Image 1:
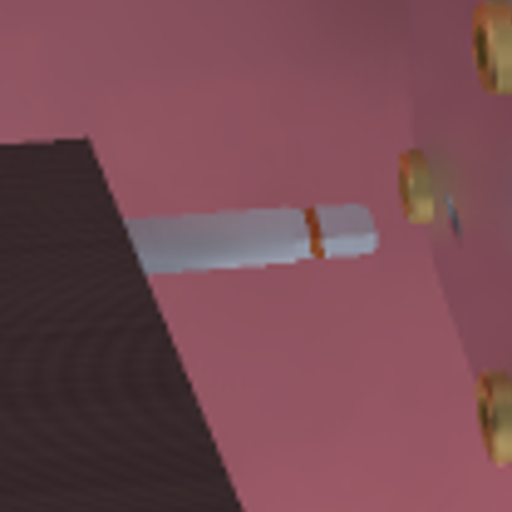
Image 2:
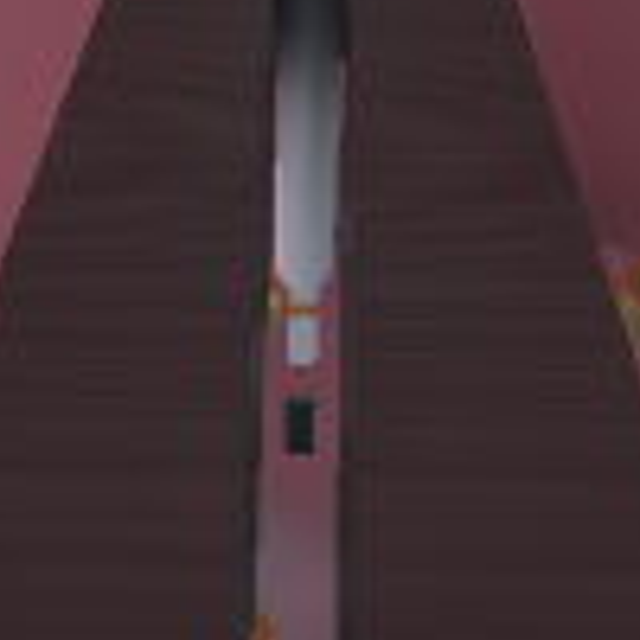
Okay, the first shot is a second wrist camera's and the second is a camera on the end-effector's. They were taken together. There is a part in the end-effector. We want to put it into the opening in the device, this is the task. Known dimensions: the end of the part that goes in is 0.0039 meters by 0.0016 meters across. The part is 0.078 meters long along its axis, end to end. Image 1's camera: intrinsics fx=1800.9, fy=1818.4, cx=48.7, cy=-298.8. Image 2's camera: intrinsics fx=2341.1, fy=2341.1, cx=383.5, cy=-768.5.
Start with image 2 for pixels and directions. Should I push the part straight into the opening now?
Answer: Yes. It's lined up and straight, so guide it straight in.
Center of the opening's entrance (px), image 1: (453,221)
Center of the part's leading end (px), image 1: (372,227)
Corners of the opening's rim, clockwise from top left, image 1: (447,194), (460,227), (460,249), (447,216)
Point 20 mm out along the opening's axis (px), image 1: (183,243)
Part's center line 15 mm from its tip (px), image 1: (169,244)
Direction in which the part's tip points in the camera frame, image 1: [1.00, -0.08, -0.01]
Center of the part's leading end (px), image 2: (302,344)
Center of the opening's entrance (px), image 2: (299,422)
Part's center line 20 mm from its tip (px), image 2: (309,67)
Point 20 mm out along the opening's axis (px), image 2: (306,152)
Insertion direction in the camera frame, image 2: [-0.03, 0.95, 0.31]
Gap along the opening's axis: 6.0 mm
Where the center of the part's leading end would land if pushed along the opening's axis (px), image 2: (300,422)
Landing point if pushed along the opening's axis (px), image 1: (453,221)
